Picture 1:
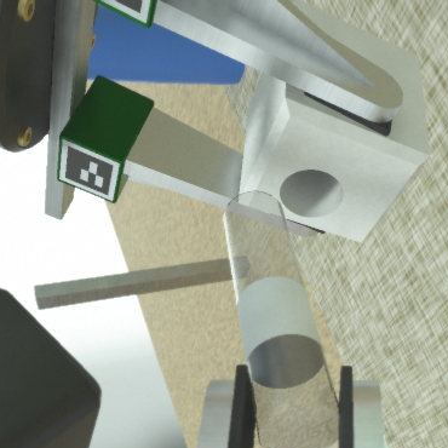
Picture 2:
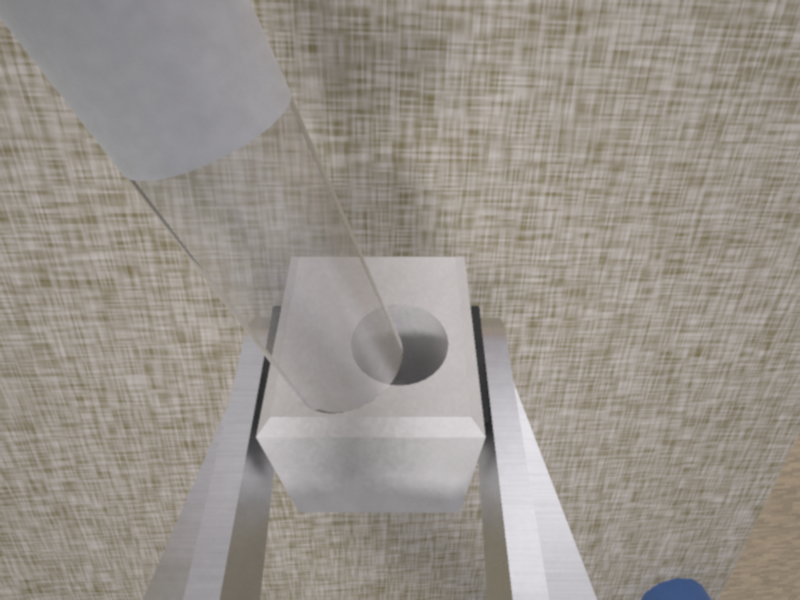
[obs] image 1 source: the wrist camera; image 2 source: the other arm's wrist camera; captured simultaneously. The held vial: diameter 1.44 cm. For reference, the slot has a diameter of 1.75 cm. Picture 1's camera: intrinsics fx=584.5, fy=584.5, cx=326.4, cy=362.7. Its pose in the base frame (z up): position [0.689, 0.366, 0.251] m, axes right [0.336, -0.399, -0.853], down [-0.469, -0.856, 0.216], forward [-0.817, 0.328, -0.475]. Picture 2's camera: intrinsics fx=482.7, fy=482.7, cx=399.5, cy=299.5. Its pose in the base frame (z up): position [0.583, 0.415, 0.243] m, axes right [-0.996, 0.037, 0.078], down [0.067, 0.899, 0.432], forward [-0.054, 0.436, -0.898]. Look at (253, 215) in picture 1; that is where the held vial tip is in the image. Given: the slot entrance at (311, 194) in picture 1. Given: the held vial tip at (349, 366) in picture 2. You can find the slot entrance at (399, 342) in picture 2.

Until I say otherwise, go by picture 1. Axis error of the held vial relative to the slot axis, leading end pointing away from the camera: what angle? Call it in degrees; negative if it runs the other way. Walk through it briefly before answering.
If it were straight, the held vial would be seen about 46° from end-on
It's seen about 33° from end-on
Its back end leans 46 - 33 = 13° toward the camera, so its leading end points away from the camera
So: 13

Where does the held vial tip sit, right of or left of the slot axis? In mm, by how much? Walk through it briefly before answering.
Leading end at (253, 215), slot at (311, 194)
Gap along the axis ≈ 20.3 mm
Pushed straight in, it lands at (258, 156)
Its miss has a component of 54.6 px left
Scale that way ≈ 3.79 px/mm
Offset = 54.6 / 3.79 = 14.4 mm
So: left, 14.4 mm

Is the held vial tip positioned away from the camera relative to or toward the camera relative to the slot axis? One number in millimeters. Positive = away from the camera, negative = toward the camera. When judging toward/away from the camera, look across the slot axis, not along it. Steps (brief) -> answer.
Picture 1: leading end at (253, 215), slot at (311, 194)
Picture 2: leading end at (349, 366), slot at (399, 342)
Let g be the gap along the axis, d the offset away from picture 1's camera, and s the offset to the right in picture 1
s ≈ -14.4 mm
In picture 1 it looks 5.3 mm out along the axis: 0.69 g + 0.72 d + 0.04 s = 5.3
In picture 2 it looks -6.2 mm across the axis (right is positive): 0.95 d - 0.32 s = -6.2
Solving: g = 20.4 mm, d = -11.4 mm
So: -11.4

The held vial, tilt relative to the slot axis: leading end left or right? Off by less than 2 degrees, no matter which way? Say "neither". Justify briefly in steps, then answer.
Leading end at (253, 215)
50 mm back along its center line: (287, 368)
If it were straight, that would be at (236, 405)
The difference has a component of 50.2 px right
At about 5.34 px/mm, that's 50.2 / 5.34 = 9.4 mm
Its back end leans asin(9.4 / 50) = 11° that way, so its leading end points left
So: left

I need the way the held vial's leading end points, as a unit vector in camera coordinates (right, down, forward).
[-0.21, -0.72, 0.66]

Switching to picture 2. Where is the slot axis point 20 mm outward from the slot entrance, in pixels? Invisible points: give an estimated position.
(399, 266)

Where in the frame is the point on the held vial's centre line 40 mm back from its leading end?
(144, 24)

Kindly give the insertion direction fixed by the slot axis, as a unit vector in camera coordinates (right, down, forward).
[0.00, 0.63, 0.78]

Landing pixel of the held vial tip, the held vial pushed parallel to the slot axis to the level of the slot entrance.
(360, 433)

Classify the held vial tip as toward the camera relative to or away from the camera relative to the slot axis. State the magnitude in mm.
toward, 16.7 mm
